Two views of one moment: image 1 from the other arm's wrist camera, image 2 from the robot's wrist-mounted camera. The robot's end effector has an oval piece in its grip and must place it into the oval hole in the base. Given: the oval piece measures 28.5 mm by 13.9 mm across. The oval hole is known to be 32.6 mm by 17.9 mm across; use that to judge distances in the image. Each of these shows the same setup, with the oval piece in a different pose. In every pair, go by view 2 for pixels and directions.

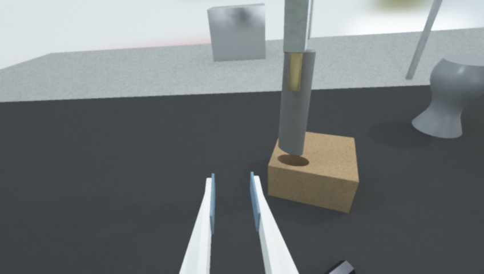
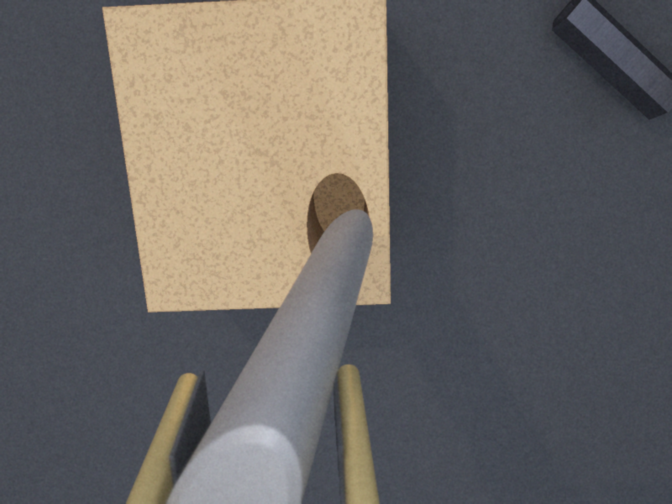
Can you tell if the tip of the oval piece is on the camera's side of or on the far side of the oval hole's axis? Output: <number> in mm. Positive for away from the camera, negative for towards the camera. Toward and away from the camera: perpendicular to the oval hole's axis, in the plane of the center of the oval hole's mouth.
4
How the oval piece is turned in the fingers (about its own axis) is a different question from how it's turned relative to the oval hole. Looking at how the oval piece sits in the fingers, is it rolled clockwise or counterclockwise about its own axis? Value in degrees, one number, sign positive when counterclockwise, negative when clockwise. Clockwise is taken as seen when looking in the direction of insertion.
-27
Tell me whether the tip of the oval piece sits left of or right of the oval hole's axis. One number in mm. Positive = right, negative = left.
0
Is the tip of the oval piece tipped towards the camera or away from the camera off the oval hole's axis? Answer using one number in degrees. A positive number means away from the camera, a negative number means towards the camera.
0
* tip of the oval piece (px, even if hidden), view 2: (340, 256)
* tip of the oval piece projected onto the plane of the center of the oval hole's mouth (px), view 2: (340, 243)

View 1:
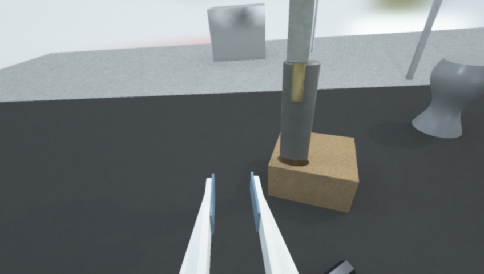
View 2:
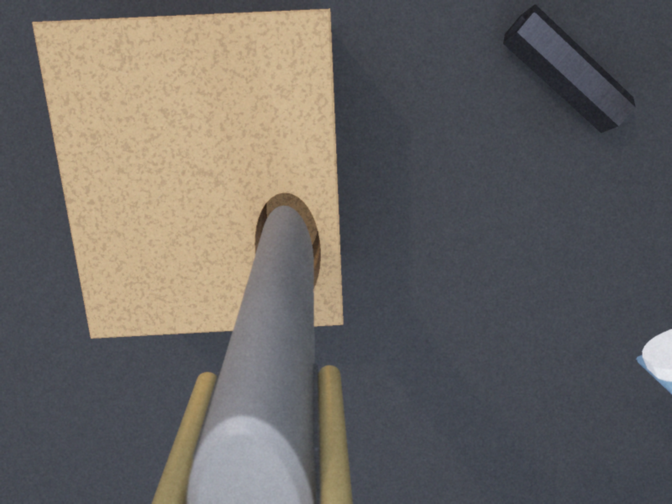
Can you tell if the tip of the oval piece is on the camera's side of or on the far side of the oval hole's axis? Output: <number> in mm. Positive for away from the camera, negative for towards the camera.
0
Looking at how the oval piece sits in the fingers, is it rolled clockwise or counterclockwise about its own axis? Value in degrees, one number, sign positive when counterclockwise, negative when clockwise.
0
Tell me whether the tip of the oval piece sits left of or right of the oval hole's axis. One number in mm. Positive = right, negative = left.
0
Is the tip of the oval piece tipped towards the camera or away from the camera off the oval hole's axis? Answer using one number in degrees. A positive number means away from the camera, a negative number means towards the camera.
0
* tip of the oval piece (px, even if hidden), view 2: (287, 257)
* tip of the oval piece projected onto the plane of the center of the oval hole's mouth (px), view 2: (287, 251)

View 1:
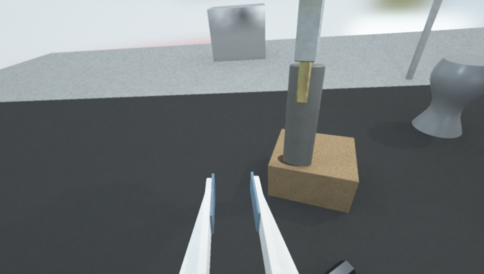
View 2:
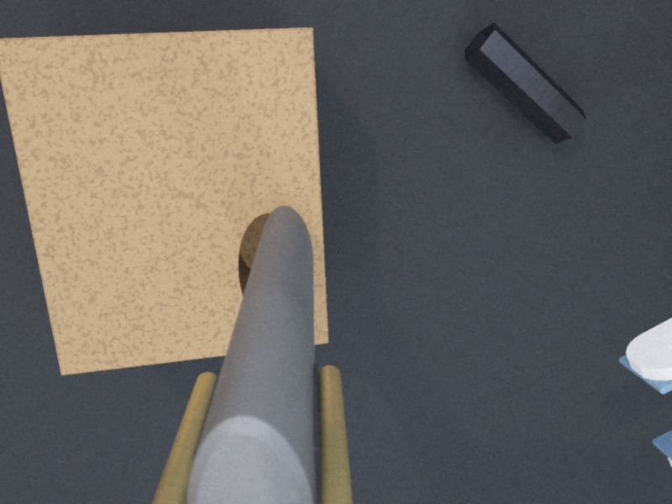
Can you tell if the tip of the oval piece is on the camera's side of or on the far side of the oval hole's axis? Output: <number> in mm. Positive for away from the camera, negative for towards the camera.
-3
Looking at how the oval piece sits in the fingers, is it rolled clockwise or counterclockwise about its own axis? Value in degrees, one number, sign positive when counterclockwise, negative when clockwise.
0
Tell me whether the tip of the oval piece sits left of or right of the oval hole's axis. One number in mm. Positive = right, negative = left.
5
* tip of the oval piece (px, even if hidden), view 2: (287, 257)
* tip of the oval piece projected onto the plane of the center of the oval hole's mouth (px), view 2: (286, 255)

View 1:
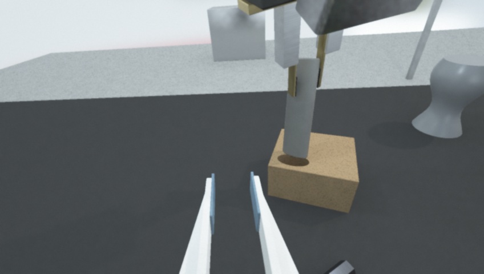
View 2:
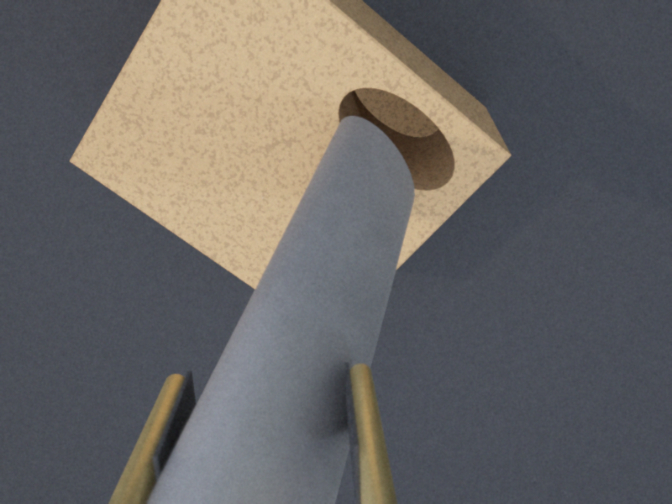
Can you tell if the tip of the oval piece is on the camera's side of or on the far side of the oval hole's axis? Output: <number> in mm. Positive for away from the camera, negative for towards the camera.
5
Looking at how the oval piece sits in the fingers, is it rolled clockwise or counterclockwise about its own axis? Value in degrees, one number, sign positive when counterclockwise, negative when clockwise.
31
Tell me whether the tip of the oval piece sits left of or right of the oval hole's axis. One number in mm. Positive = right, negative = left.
-4
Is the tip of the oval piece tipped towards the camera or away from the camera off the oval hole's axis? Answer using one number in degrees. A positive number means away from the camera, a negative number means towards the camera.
-13
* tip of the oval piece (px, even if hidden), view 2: (377, 164)
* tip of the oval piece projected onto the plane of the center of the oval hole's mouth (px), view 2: (377, 160)
